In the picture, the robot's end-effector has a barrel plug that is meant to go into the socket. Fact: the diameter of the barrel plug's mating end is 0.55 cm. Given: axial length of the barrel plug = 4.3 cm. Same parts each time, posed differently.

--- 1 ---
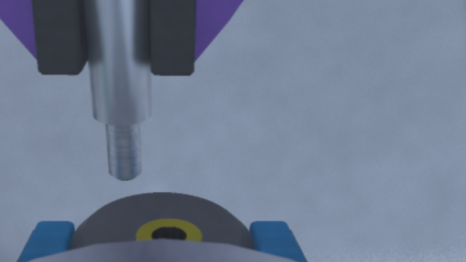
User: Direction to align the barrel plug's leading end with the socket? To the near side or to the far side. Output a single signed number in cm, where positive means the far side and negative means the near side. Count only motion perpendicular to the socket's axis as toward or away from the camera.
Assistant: 0.00
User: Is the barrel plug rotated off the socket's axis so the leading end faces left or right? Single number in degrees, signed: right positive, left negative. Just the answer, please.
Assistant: 0
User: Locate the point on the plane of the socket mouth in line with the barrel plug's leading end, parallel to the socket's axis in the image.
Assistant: [127, 236]
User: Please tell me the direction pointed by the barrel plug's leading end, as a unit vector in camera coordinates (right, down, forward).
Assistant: [0.01, 0.81, 0.58]
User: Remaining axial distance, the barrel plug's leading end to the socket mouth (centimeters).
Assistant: 1.19 cm

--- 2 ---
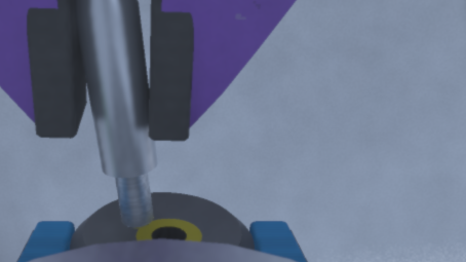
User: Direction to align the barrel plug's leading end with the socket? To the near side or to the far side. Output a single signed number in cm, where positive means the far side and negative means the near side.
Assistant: -0.03
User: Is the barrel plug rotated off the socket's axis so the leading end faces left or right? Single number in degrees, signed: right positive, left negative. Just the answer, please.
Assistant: 6
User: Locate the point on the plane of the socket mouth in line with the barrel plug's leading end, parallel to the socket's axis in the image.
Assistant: [138, 235]
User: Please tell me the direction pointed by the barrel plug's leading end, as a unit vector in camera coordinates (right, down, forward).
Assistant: [0.11, 0.85, 0.51]
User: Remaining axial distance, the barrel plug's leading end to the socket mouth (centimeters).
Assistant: 0.24 cm
